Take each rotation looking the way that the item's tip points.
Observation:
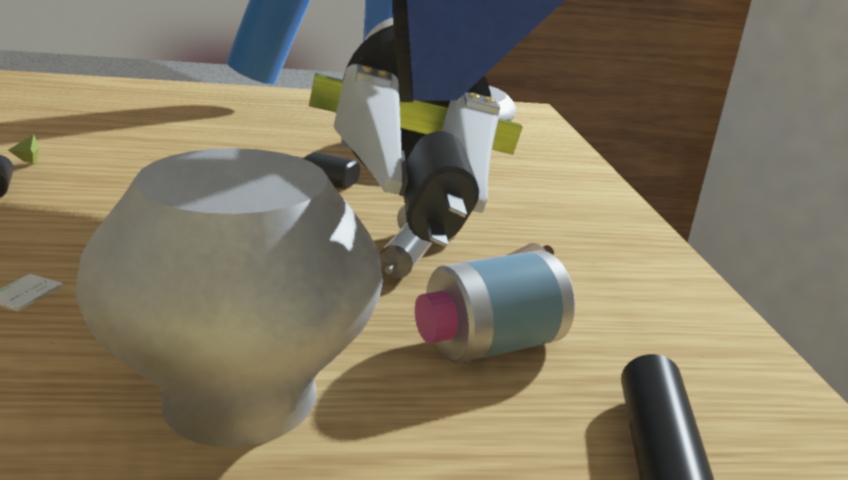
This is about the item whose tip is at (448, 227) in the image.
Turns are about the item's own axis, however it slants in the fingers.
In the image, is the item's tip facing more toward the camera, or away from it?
toward

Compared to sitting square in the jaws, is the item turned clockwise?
no

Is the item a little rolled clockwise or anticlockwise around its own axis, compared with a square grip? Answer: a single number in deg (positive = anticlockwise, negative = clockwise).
14
